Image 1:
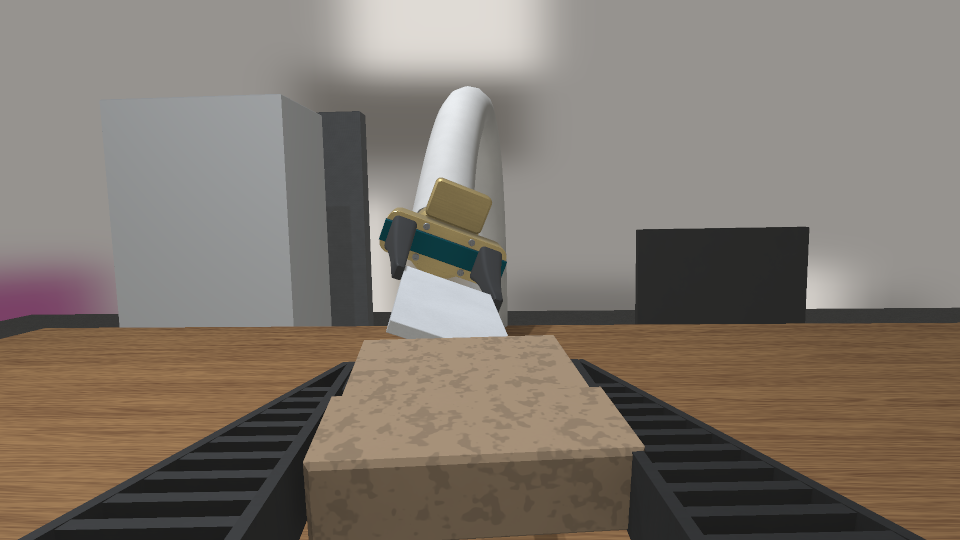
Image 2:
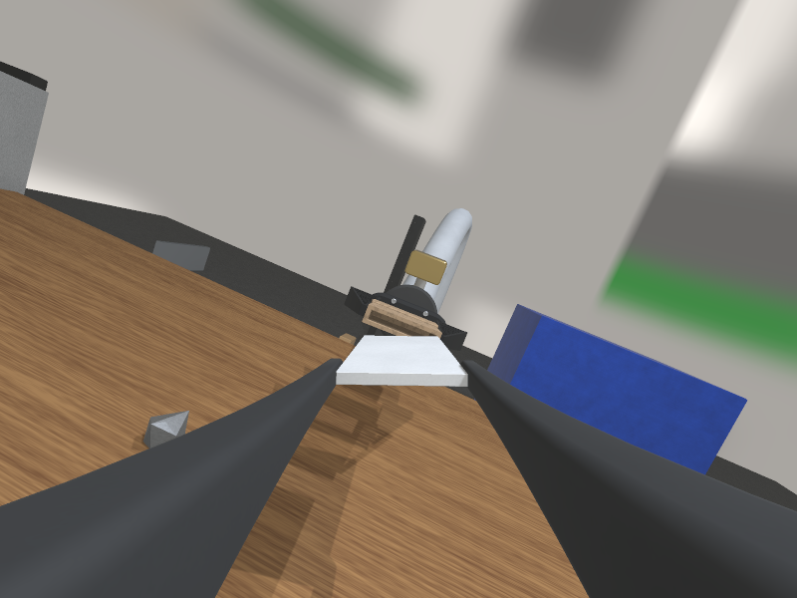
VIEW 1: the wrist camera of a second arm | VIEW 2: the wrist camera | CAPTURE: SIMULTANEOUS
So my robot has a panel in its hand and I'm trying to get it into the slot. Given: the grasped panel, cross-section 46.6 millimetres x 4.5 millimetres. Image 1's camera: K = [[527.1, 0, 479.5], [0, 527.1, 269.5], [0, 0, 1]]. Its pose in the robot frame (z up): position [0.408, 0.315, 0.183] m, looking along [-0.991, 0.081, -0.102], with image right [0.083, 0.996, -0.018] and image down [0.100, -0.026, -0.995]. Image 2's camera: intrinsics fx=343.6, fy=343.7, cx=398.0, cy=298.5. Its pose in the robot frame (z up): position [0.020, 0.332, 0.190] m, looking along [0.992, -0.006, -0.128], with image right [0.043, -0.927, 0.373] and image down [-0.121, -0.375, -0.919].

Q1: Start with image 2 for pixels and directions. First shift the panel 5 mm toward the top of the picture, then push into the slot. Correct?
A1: No. Twist the panel 21 degrees clockwise, as seen from its tail end. Then make that move, and slide it straight in.
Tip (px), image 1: (453, 347)
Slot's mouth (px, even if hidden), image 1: (460, 359)
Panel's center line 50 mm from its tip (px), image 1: (449, 308)
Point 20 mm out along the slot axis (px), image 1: (457, 337)
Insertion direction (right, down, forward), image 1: [0.08, 0.20, -0.98]
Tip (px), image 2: (401, 339)
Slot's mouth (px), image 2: (402, 327)
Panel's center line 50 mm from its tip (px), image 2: (401, 354)
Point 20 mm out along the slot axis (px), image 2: (402, 331)
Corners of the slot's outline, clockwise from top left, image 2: (371, 310), (436, 335), (432, 344), (367, 319)
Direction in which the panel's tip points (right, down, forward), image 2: [0.01, -0.03, 1.00]
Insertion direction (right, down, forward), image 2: [0.00, -0.03, 1.00]
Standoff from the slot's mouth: 23 mm
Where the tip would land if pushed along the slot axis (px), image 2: (401, 334)
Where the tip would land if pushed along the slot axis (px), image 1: (456, 374)
